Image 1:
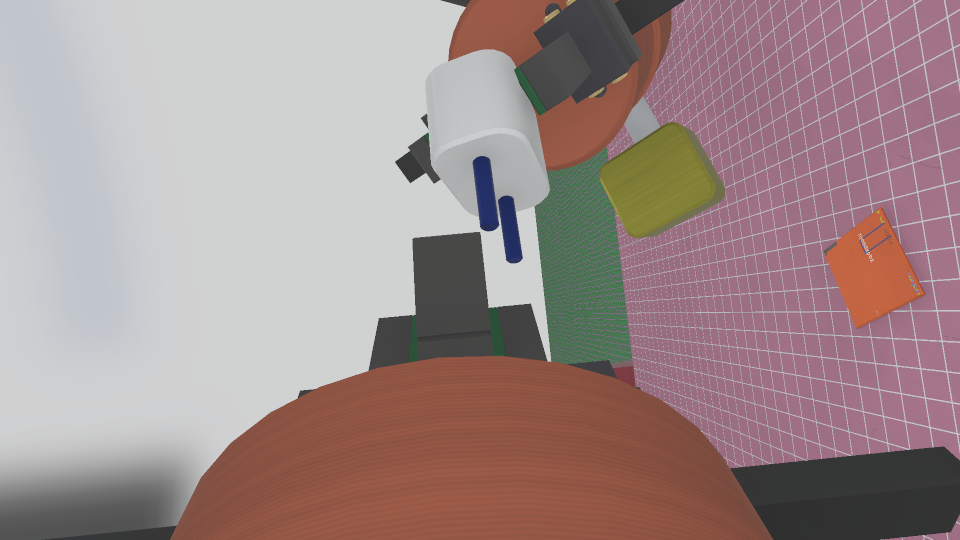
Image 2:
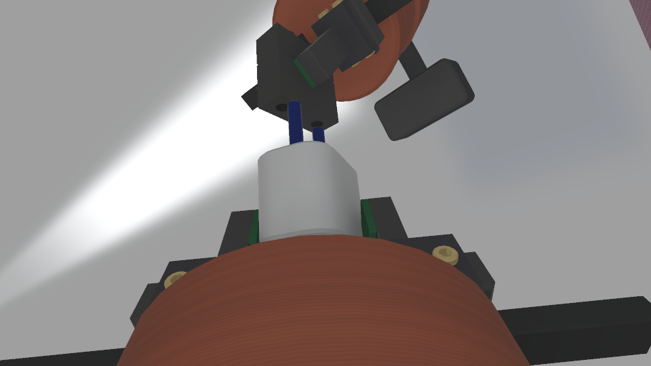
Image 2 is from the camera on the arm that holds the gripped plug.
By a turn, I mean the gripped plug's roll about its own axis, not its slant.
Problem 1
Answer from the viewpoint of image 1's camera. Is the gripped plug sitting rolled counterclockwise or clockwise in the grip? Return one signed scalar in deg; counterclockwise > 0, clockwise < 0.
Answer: -21
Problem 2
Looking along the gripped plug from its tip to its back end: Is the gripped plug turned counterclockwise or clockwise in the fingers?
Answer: clockwise
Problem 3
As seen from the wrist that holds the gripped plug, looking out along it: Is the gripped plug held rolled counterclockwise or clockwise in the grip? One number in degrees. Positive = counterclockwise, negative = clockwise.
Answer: 21
